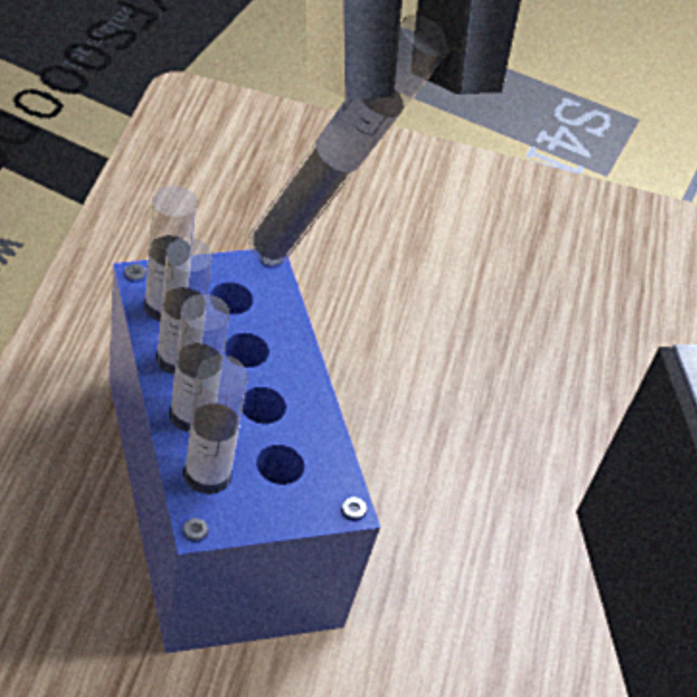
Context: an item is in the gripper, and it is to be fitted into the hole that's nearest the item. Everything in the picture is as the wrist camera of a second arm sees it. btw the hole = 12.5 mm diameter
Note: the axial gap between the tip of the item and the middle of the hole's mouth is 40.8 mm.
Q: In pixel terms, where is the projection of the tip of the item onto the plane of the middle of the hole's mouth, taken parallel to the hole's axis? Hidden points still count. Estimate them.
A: [249, 351]

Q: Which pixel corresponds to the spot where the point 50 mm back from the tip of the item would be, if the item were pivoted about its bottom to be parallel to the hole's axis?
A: [294, 88]

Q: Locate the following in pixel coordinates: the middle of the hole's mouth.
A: [246, 350]

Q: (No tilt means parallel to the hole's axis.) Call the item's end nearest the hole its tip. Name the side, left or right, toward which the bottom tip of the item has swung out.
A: left

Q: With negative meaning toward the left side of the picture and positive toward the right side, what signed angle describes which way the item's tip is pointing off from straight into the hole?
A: -19°

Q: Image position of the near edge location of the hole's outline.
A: [243, 367]

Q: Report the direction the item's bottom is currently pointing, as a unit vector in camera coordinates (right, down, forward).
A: [-0.36, 0.52, 0.78]

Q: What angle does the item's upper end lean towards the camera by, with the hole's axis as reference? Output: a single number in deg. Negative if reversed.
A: +1

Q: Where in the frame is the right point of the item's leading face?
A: [285, 255]

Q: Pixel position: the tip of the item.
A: [267, 247]

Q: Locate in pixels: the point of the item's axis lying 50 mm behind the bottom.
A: [367, 113]
